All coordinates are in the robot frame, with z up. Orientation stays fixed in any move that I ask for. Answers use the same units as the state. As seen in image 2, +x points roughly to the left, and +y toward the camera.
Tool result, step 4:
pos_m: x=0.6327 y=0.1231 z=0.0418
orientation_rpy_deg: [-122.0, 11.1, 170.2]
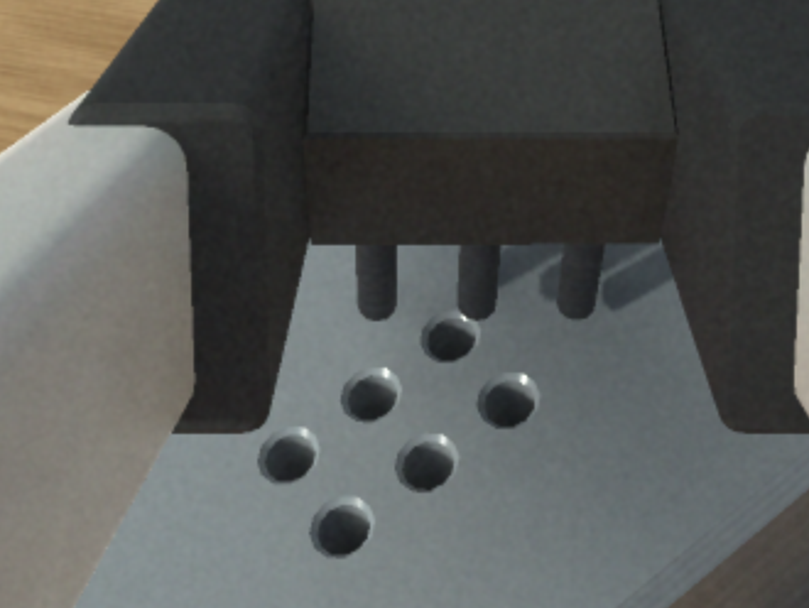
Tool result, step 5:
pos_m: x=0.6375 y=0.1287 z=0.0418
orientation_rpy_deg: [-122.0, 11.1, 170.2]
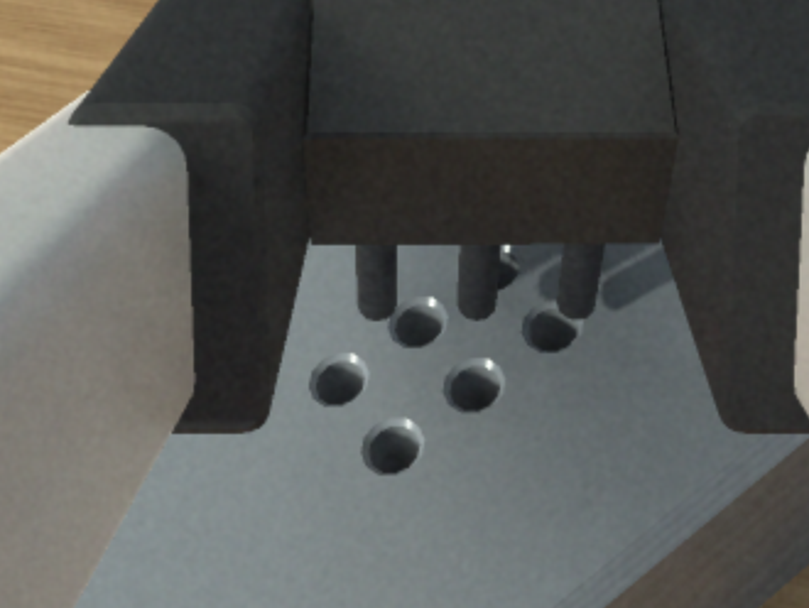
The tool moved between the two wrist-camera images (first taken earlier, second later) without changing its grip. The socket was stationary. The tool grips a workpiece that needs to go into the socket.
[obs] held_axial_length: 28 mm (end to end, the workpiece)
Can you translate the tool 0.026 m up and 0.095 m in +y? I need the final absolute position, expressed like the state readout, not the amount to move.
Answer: x=0.6375 y=0.2237 z=0.0678
